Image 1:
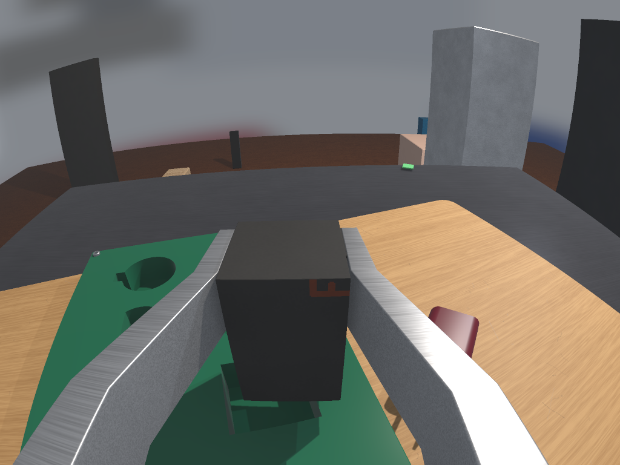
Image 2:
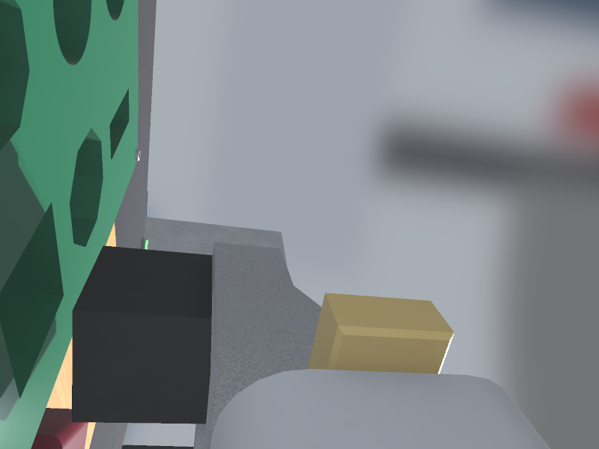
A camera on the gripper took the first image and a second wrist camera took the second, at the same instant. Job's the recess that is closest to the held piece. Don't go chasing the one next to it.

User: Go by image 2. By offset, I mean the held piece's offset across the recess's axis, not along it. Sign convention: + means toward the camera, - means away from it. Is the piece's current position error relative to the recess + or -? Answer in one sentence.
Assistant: The error is -.

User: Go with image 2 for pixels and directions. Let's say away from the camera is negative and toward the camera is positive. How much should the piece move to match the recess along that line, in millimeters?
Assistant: +10 mm

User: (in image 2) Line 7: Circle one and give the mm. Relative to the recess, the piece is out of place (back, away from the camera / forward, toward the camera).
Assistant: Back, away from the camera, 10 mm

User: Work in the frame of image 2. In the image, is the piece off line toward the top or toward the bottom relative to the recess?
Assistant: Toward the bottom

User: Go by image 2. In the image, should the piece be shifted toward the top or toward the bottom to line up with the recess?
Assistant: Toward the top

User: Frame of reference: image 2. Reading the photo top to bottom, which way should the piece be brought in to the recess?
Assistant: Toward the top

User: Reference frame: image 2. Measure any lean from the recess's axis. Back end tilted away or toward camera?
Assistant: away

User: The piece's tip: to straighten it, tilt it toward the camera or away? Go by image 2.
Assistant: Away, by 2°.

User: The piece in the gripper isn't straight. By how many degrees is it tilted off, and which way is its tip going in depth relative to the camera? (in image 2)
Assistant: 2°, tip toward the camera
